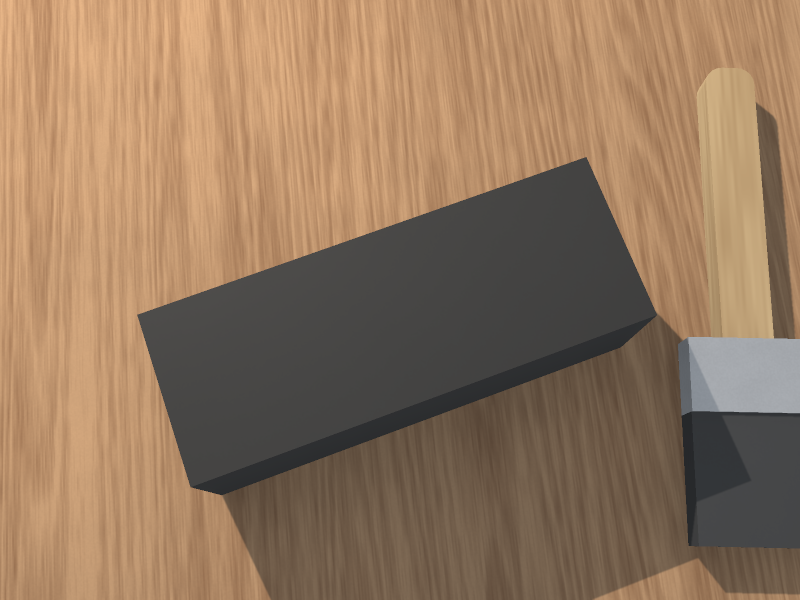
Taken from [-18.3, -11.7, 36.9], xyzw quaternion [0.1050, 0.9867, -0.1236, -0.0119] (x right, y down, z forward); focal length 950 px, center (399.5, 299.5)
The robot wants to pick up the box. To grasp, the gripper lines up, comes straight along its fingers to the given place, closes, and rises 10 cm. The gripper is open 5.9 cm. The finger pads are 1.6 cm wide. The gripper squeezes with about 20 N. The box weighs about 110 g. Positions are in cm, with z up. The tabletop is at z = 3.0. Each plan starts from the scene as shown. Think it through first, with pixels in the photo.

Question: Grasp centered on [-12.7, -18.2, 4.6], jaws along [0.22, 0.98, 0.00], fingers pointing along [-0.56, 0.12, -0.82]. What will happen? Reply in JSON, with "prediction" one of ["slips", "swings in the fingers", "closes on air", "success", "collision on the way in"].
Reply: Open fingertips: [196, 473] and [206, 302]
Their height above the table: 1.6 cm
Way in: a finger hits the box at [201, 474].
Answer: {"prediction": "collision on the way in"}

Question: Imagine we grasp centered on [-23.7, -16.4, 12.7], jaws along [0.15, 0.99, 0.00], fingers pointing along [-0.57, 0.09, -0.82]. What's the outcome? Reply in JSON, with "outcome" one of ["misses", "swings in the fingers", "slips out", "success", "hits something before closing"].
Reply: Open fingertips: [555, 208] and [579, 428]
Their height above the table: 9.7 cm
Way in: clear.
Between the pads: nothing. They close 5.1 cm short of it.
Answer: {"outcome": "misses"}
